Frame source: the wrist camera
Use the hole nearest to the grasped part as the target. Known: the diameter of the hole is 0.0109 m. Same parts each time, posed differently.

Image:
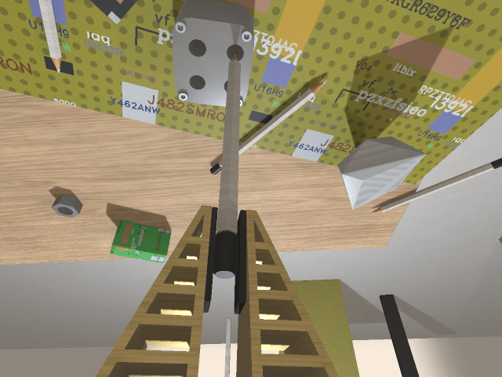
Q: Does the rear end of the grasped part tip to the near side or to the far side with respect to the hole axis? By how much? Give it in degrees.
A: 0°
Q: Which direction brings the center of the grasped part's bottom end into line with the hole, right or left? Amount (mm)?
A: 0.0 mm
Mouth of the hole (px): (235, 53)
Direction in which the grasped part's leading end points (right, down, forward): [-0.01, -0.77, 0.64]
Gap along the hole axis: 2.3 mm

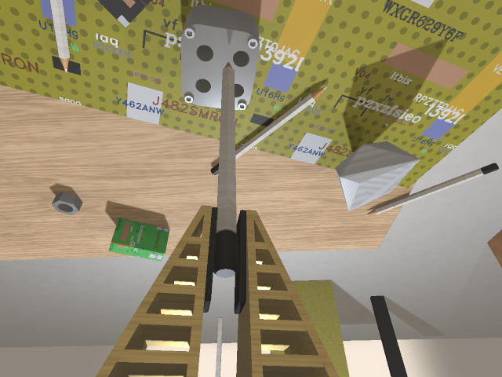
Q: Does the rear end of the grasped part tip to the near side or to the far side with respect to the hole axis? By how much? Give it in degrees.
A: Near side, 2°
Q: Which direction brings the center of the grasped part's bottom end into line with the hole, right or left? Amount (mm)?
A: Right, 8.1 mm
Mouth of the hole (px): (241, 59)
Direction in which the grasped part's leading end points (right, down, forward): [-0.04, -0.74, 0.67]
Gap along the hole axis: 7.0 mm

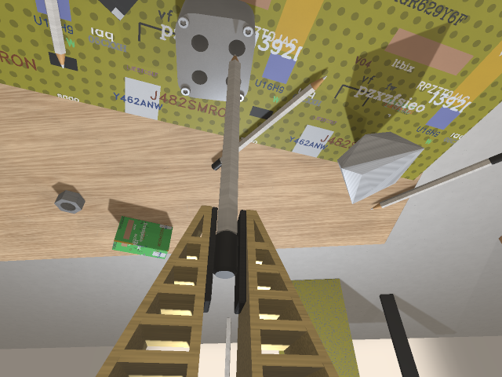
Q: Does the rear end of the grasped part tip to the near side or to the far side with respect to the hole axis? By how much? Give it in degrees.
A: 0°
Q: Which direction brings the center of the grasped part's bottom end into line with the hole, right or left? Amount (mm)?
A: Right, 1.0 mm
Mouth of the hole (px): (236, 48)
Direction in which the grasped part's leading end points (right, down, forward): [-0.01, -0.77, 0.64]
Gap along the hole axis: 8.3 mm

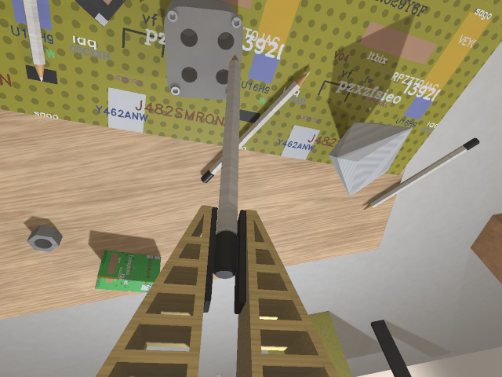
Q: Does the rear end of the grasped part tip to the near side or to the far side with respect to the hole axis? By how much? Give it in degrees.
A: Far side, 6°
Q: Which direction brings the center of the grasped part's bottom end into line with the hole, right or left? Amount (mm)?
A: Left, 2.9 mm
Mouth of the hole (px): (225, 41)
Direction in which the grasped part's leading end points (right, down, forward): [-0.01, -0.77, 0.64]
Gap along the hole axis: 15.8 mm
